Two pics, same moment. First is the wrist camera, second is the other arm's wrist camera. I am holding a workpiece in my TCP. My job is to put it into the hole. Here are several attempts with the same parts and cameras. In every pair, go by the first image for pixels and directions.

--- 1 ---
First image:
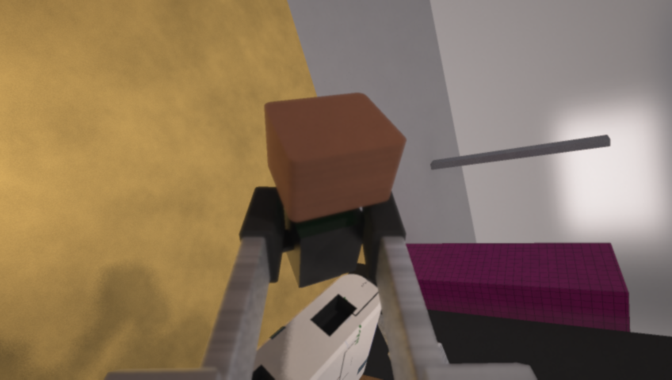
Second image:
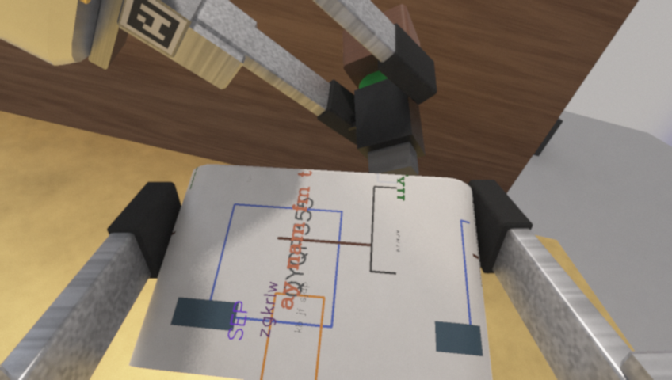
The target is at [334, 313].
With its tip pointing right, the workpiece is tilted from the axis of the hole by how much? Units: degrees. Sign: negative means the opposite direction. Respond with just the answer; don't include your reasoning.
-1
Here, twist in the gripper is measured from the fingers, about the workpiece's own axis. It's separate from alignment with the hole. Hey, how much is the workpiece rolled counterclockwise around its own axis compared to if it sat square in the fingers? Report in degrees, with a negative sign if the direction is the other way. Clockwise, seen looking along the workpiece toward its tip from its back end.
21
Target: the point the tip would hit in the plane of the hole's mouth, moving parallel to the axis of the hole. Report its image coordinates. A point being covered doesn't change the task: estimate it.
[315, 292]

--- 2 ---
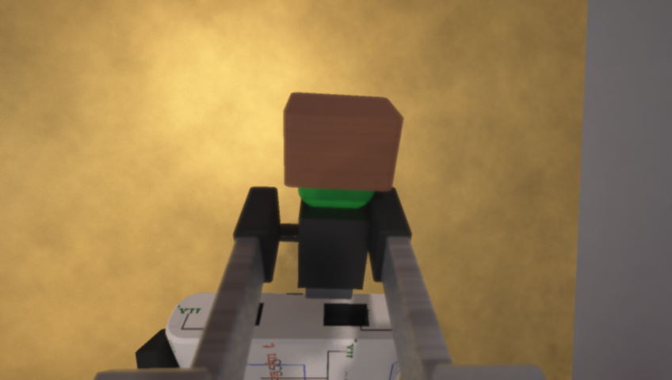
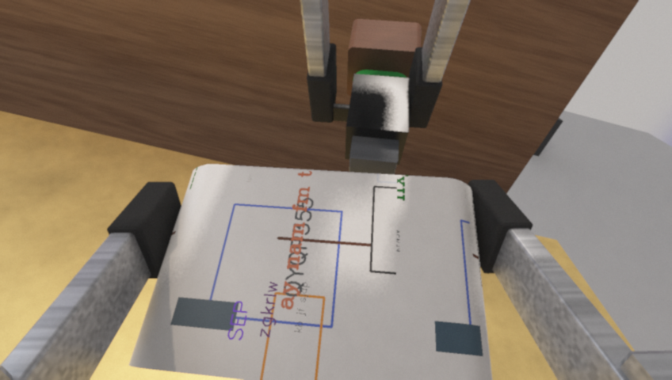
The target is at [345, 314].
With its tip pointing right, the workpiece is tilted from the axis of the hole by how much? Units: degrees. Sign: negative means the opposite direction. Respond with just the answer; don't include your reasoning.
-2
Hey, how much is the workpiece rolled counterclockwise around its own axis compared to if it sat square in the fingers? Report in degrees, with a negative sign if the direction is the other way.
0
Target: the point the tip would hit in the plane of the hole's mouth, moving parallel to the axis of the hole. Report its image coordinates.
[328, 307]

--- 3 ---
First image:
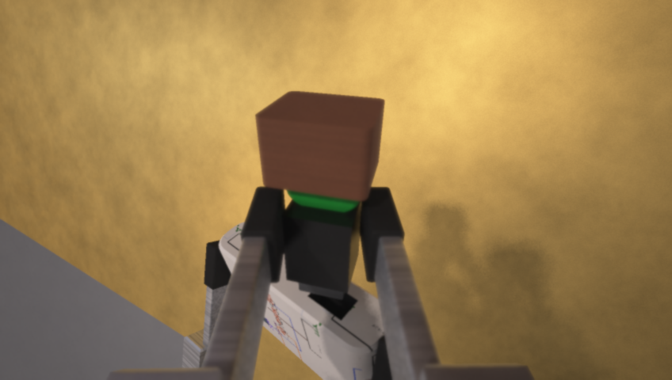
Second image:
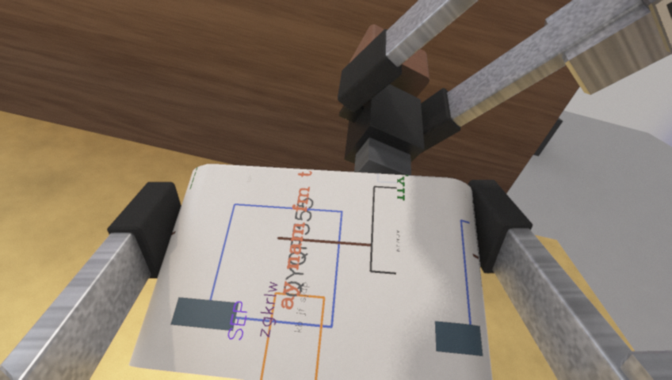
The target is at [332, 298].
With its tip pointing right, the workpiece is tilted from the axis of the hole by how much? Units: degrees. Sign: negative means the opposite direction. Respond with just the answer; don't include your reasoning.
-8
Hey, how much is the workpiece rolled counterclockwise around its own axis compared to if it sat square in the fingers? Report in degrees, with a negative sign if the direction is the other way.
-16
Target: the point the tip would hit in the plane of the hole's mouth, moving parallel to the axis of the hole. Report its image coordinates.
[325, 293]

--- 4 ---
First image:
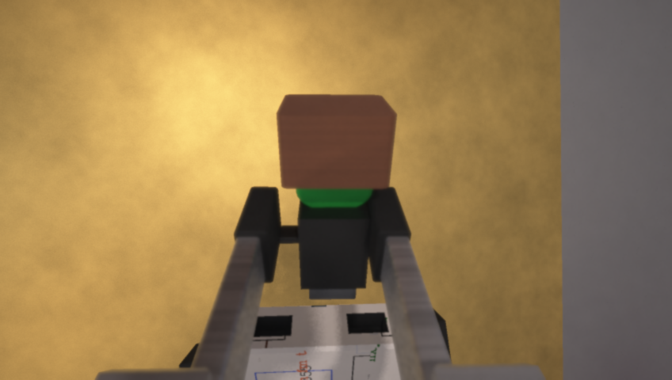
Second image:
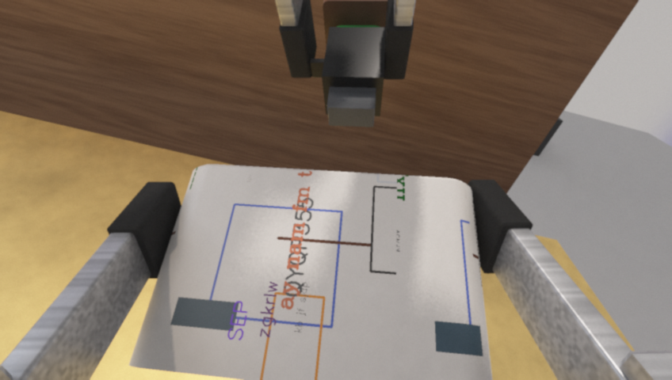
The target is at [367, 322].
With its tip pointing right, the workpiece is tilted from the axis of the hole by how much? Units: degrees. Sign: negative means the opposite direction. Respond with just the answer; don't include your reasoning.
0
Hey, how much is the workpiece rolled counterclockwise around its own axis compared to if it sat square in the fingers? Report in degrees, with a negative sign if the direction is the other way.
0
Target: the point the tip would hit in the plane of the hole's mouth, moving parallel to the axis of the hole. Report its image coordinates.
[331, 334]
